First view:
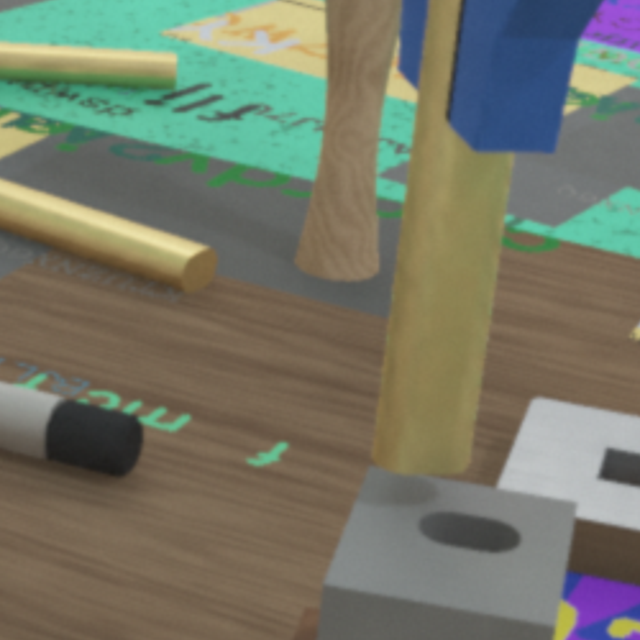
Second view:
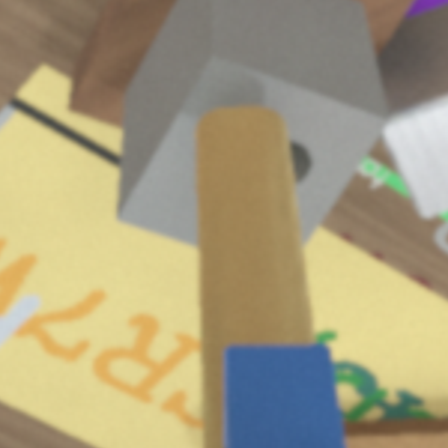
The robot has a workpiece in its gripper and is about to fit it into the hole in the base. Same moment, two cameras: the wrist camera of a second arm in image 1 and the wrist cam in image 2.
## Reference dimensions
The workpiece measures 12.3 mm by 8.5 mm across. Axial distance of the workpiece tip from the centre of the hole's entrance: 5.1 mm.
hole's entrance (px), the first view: [469, 531]
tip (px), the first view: [420, 460]
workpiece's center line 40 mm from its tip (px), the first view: [462, 152]
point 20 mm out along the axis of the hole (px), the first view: [491, 384]
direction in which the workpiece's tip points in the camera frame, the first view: [-0.11, 0.91, 0.41]
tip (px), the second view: [241, 132]
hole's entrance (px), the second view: [267, 159]
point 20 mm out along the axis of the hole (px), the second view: [278, 278]
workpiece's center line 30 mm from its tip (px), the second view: [256, 324]
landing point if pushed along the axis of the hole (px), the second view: [239, 105]
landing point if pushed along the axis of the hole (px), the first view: [415, 496]
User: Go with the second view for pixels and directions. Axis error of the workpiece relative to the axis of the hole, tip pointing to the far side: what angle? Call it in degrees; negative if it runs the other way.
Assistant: 1
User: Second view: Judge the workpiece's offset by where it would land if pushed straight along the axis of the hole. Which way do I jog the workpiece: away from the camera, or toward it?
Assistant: away
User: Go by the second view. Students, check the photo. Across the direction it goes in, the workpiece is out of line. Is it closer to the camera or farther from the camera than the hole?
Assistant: Closer
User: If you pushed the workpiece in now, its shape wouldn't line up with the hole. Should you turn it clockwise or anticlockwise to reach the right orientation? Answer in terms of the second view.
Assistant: Turn it clockwise.
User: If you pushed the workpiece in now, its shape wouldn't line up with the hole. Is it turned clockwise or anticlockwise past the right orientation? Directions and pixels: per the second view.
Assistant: It's turned anticlockwise past it.
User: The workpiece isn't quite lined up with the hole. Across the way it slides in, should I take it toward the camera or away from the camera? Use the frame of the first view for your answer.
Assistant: toward
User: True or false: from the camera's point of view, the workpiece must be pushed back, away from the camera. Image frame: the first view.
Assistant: False
